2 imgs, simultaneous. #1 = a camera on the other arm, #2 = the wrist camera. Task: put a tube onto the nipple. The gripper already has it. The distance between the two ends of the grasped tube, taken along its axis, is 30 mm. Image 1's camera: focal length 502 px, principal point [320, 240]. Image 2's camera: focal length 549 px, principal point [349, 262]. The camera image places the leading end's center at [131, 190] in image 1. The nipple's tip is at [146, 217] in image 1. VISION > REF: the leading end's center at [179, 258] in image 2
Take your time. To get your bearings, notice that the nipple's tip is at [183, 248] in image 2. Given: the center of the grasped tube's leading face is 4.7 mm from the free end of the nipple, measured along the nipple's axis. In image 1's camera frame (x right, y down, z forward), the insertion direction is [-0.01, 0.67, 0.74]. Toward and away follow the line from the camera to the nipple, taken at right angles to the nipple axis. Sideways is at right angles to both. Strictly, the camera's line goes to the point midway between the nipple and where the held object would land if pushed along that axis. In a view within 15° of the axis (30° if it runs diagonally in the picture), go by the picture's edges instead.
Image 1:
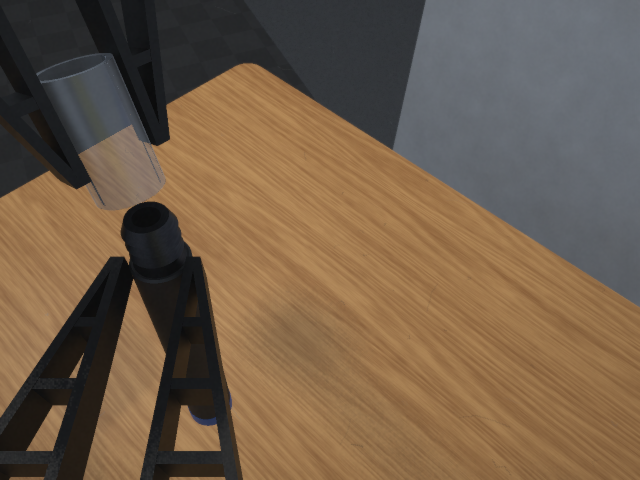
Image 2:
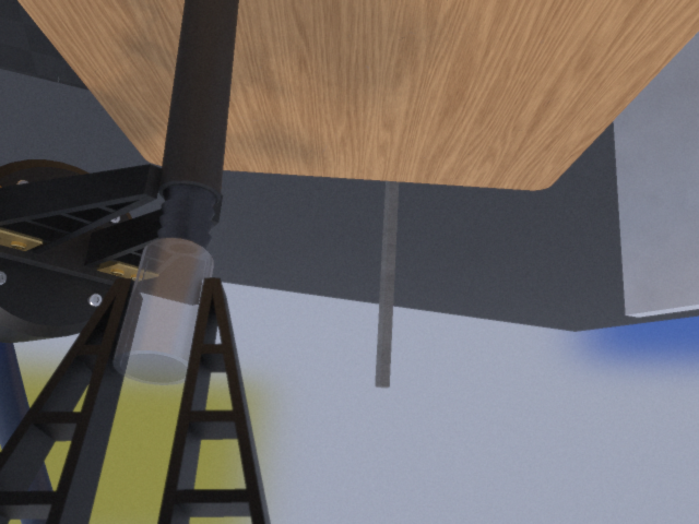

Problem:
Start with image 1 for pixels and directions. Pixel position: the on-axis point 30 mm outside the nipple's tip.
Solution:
[109, 110]

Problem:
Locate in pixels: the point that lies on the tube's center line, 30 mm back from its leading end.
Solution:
[71, 67]

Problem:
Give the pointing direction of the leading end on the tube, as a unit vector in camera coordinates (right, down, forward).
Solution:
[0.19, 0.79, 0.58]

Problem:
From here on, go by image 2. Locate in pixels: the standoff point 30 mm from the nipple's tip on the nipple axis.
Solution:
[170, 363]

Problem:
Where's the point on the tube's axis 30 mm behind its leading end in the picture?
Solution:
[154, 368]

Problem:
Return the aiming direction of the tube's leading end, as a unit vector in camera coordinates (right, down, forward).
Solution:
[-0.01, -0.80, 0.60]

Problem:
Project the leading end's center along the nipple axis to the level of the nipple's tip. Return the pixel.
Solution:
[181, 241]

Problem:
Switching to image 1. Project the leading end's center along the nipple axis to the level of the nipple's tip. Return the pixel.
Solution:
[136, 205]

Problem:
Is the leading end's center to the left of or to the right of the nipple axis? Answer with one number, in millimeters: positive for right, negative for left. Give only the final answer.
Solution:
-1

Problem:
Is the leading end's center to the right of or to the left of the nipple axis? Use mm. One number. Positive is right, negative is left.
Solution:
-1

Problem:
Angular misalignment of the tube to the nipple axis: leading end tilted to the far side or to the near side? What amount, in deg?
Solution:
Near side, 16°

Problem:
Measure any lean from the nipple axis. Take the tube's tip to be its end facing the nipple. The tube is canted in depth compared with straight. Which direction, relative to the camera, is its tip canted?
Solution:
Toward the camera

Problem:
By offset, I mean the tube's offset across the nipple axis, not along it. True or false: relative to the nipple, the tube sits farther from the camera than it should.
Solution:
True

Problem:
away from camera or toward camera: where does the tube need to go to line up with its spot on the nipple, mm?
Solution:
toward camera, 5 mm

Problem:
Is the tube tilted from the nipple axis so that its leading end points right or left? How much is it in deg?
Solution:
Right, 6°

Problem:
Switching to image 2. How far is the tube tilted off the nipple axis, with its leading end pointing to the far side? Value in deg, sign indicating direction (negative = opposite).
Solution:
16

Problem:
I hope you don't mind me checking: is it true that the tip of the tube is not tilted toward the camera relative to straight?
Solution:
Yes
